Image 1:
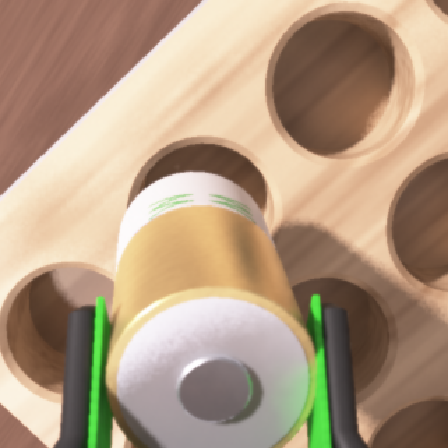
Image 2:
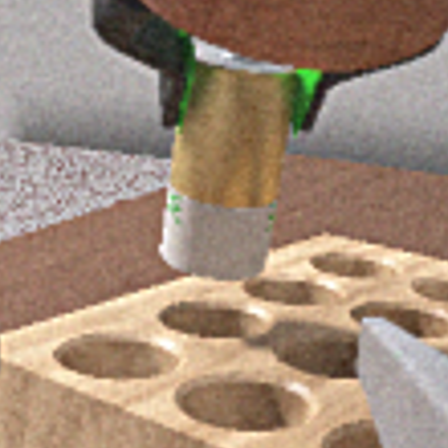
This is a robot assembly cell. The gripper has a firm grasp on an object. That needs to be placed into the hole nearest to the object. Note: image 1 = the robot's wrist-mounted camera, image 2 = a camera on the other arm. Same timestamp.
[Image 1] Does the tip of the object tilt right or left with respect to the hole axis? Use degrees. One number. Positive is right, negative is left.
-3

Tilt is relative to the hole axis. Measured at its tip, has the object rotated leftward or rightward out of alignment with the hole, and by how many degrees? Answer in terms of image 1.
Leftward, 3°

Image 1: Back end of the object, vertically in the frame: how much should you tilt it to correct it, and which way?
9°, up

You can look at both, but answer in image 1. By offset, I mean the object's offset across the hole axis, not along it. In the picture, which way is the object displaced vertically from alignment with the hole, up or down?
Down

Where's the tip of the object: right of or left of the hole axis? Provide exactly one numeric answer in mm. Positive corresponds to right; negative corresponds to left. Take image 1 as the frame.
-2

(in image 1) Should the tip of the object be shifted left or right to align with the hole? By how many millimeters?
right, 2 mm
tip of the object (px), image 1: (194, 244)
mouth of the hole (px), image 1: (204, 215)
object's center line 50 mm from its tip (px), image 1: (214, 386)
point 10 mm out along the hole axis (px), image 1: (204, 223)
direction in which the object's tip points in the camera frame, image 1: [-0.10, -0.42, 0.90]
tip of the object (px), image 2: (213, 258)
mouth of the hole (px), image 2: (216, 318)
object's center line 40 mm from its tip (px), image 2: (236, 100)
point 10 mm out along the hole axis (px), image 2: (218, 280)
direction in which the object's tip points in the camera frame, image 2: [-0.11, 0.89, 0.44]
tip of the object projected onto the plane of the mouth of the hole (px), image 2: (210, 321)
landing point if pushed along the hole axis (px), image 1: (195, 228)
